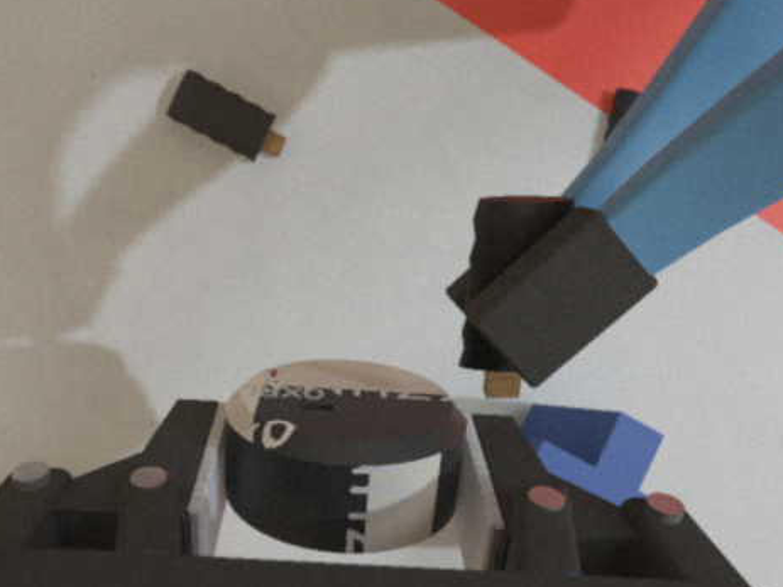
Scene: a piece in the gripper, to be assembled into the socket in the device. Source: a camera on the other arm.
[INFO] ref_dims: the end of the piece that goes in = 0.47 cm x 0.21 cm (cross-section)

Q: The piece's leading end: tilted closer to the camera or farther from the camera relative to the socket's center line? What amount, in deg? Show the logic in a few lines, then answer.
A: Leading end at (500, 395)
20 mm back along its center line: (518, 259)
If it were straight, that would be at (522, 256)
The difference has a component of 3.0 px closer to the camera
At about 1.68 px/mm, that's 3.0 / 1.68 = 1.8 mm
Its tail end leans asin(1.8 / 20) = 5° that way, so its leading end points farther from the camera
Final answer: farther, 5°

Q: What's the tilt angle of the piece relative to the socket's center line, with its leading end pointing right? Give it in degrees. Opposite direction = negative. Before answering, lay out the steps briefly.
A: Leading end at (500, 395)
20 mm back along its center line: (518, 259)
If it were straight, that would be at (522, 256)
The difference has a component of 4.6 px left
At about 7.8 px/mm, that's 4.6 / 7.8 = 0.6 mm
Its tail end leans asin(0.6 / 20) = 2° that way, so its leading end points right
Final answer: 2

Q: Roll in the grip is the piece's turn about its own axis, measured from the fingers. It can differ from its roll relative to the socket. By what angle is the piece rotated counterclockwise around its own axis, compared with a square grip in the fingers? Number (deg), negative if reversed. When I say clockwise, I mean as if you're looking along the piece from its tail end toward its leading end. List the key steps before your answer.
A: Across its leading end, its midline runs from (484, 395) to (516, 395)
Square in the fingers, that would run from (484, 395) to (516, 395)
So it's rolled about 0°
Final answer: 0

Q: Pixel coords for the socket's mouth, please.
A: (316, 406)

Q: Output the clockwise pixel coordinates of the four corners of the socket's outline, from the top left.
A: (300, 402), (333, 404), (333, 411), (299, 409)

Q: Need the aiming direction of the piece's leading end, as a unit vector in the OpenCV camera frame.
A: [0.00, 0.89, 0.45]

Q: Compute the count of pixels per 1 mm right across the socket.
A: 6.8

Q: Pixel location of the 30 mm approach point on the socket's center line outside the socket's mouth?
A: (327, 195)

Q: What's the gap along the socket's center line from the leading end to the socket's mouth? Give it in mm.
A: 3.5 mm

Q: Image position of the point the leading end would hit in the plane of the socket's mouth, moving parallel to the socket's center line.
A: (497, 417)
